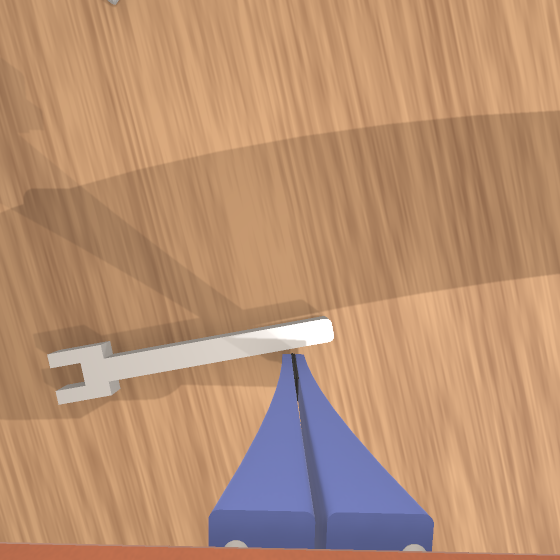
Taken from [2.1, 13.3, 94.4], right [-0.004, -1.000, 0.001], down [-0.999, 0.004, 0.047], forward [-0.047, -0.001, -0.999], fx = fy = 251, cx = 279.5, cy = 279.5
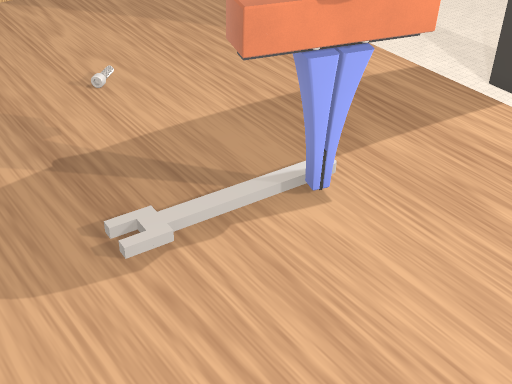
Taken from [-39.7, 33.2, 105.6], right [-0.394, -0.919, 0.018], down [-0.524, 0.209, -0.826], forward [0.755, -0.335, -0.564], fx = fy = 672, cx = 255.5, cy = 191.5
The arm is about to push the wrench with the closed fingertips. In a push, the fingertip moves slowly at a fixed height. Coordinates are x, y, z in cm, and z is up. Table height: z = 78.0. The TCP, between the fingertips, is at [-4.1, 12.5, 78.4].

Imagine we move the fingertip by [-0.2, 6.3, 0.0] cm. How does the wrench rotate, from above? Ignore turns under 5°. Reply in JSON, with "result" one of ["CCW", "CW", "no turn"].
{"result": "no turn"}

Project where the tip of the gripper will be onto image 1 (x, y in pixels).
[196, 366]
